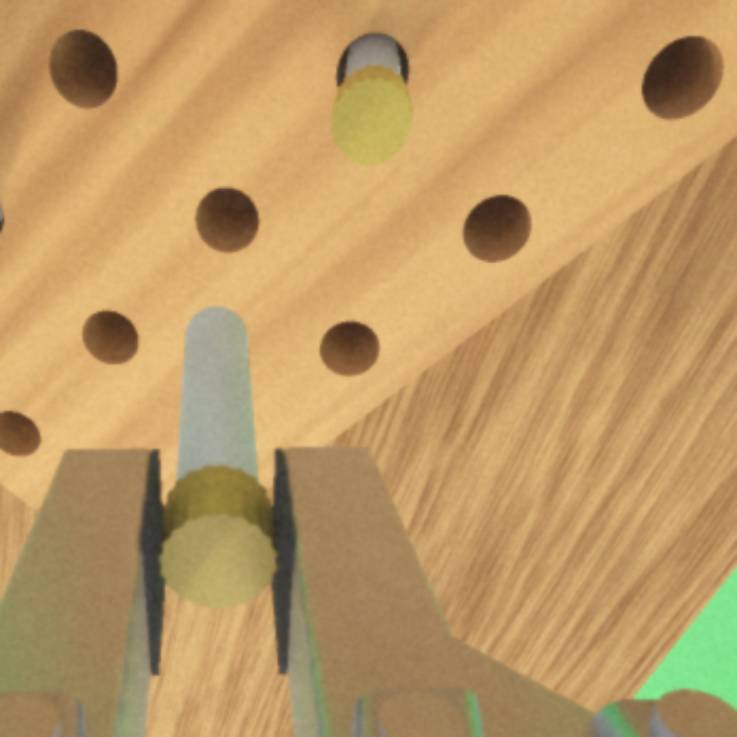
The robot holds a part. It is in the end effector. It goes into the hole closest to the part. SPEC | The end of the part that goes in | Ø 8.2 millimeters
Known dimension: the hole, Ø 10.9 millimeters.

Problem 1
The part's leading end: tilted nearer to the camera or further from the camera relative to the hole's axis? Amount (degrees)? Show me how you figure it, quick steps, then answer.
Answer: Leading end at (216, 333)
50 mm back along its center line: (218, 553)
If it were straight, that would be at (140, 574)
The difference has a component of 40.9 px nearer to the camera
At about 8.56 px/mm, that's 40.9 / 8.56 = 4.8 mm
Its rear end leans asin(4.8 / 50) = 6° that way, so its leading end points further from the camera
Answer: Further, 6°
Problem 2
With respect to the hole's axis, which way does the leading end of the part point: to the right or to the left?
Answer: Left
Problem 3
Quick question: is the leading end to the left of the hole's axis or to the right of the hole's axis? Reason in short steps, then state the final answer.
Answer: Leading end at (216, 333), hole at (227, 220)
Gap along the axis ≈ 42.8 mm
Pushed straight in, it lands at (250, 223)
Its miss has a component of 23.5 px to the right
Scale that way ≈ 5.96 px/mm
Offset = 23.5 / 5.96 = 3.9 mm
Answer: Right
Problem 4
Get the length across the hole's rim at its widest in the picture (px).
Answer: 66 px
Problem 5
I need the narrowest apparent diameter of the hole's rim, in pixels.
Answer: 63 px
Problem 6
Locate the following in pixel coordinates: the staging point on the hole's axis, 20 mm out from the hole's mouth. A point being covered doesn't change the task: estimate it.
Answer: (210, 265)
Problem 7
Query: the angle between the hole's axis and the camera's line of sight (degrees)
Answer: 20°
